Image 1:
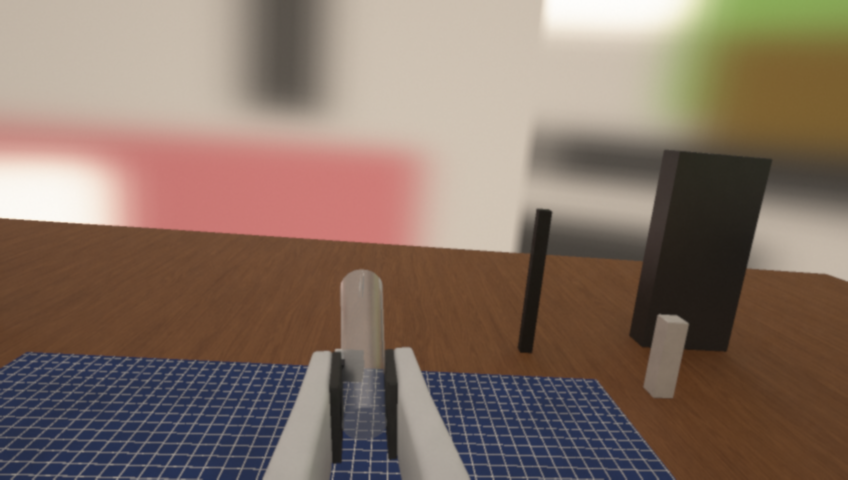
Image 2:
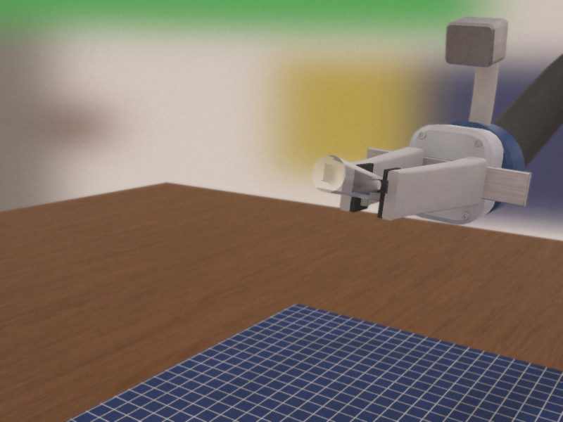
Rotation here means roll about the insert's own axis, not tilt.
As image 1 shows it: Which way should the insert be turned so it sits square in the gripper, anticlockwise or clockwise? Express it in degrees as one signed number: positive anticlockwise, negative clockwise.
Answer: 6
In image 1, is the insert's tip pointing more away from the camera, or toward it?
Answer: Away
